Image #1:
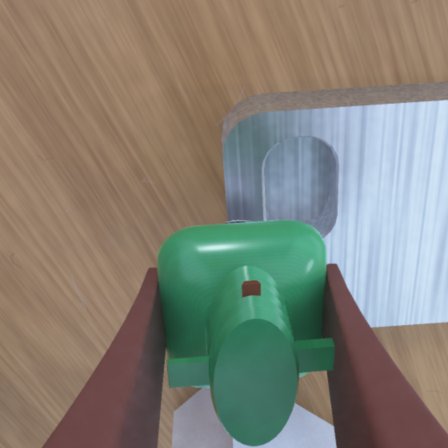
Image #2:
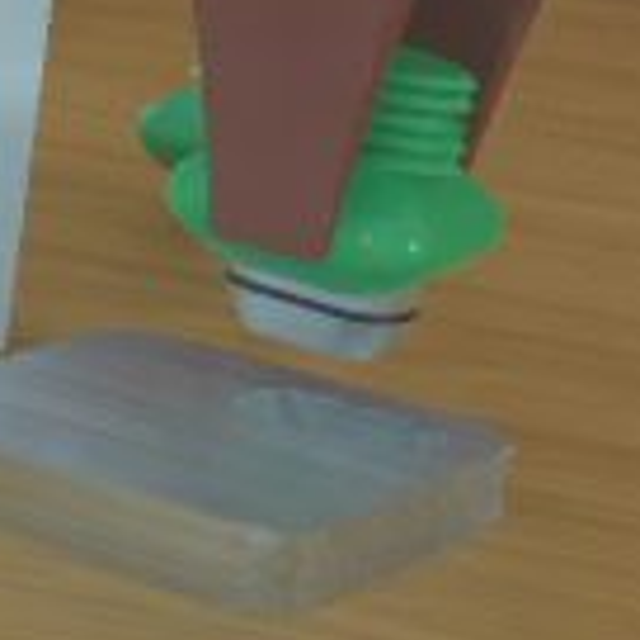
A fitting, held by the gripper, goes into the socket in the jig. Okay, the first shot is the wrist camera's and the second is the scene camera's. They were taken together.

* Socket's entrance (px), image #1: [300, 193]
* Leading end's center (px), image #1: [236, 257]
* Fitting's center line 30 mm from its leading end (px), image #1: [250, 352]
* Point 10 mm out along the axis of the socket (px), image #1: [306, 218]
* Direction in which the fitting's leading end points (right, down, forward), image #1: [-0.10, -0.52, 0.85]
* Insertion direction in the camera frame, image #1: [-0.05, -0.55, 0.84]
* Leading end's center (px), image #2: [314, 335]
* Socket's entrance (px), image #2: [340, 419]
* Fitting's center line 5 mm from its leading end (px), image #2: [320, 299]
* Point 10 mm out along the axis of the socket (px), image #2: [353, 343]
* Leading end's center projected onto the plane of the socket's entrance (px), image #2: [308, 375]
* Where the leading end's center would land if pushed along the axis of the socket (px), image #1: [235, 243]
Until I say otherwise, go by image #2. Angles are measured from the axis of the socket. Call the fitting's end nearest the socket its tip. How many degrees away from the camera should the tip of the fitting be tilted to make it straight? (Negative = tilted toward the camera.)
-3.2°
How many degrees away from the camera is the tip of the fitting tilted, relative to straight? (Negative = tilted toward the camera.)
3.2°
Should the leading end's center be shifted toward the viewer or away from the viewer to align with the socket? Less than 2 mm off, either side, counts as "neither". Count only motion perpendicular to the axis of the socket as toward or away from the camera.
Toward
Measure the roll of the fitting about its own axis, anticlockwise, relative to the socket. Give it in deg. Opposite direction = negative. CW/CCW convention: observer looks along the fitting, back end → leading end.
-2.0
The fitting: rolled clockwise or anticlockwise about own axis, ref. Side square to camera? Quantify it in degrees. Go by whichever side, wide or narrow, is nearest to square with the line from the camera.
Clockwise, 26.6 degrees
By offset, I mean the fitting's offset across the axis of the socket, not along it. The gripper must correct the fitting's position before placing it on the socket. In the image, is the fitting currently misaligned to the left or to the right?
To the left
